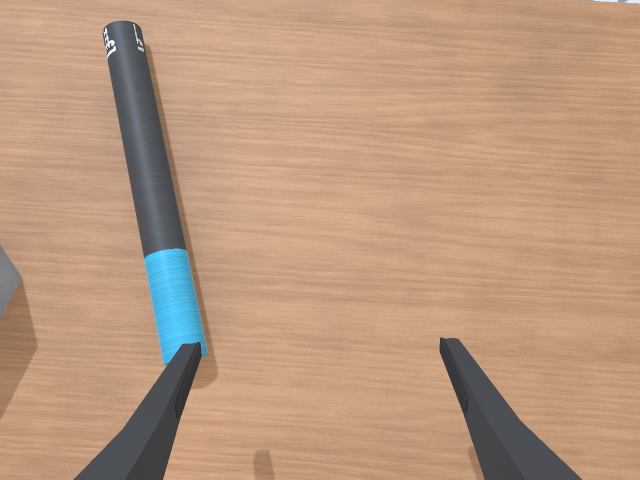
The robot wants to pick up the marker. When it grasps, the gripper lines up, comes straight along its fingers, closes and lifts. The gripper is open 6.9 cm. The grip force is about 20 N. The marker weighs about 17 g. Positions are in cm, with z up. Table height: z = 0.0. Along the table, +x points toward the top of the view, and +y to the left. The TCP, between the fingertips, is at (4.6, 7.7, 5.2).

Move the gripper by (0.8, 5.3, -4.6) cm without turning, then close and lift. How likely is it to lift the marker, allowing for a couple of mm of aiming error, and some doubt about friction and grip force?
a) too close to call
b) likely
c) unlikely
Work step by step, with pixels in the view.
Open fingertips: (85, 337) and (271, 334)
Their height above the table: 0.6 cm
Way in: clear.
The fingers overlap it by 1.3 cm from their tips.
Width at the pads: 1.7 cm
Once gripped, the pads press on it about 10° from head-on.
Weight: about 17 g
Center of mass: (152, 184)
The pads can hold that.
Answer: b

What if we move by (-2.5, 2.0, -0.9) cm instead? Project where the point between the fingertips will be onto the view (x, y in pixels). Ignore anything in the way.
(252, 434)

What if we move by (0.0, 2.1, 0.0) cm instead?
(248, 346)
